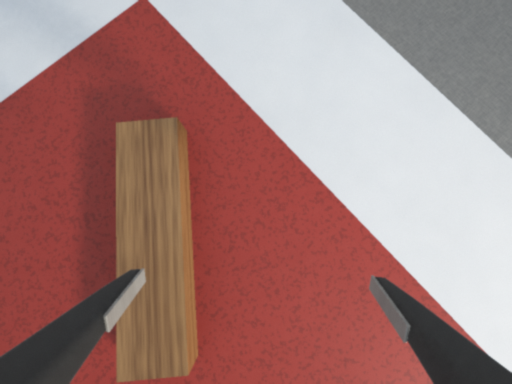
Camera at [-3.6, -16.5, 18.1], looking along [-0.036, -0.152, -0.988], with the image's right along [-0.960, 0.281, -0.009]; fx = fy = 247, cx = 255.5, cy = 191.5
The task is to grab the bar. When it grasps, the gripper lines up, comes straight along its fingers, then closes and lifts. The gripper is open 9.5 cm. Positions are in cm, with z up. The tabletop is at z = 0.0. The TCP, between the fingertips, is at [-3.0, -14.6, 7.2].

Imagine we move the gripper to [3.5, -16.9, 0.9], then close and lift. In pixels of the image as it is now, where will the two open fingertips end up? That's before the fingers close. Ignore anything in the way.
[87, 252] and [226, 256]

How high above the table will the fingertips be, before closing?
0.9 cm

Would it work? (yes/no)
yes
